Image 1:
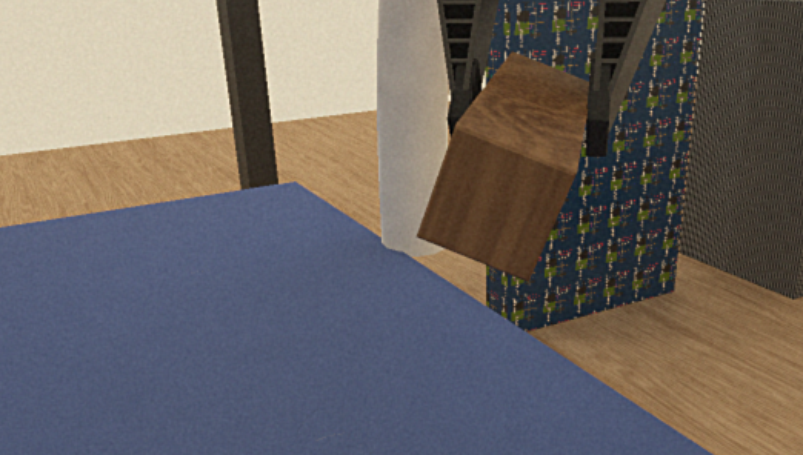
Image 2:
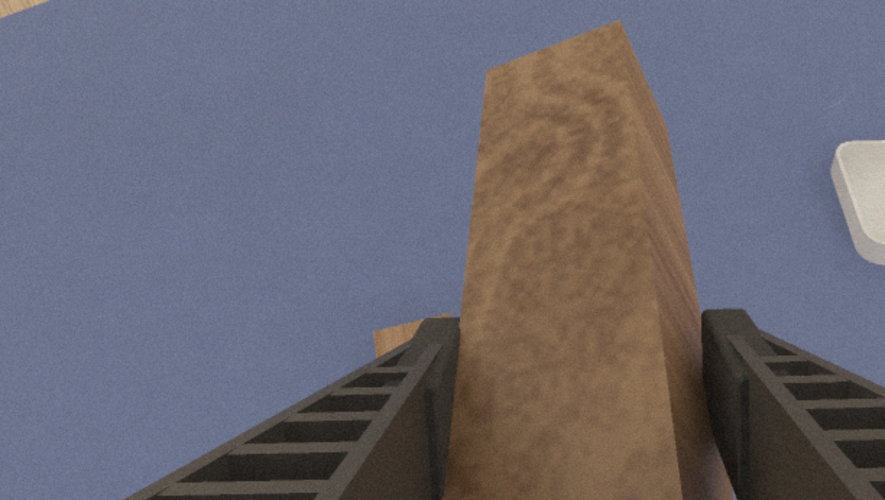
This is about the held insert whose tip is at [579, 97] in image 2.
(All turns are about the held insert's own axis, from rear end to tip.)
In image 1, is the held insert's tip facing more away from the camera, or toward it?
Toward
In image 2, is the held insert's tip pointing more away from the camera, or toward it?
Away
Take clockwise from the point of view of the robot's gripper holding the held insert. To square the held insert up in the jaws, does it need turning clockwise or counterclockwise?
Clockwise
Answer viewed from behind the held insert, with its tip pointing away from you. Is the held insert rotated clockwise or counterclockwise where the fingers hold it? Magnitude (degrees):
Counterclockwise, 20.8°
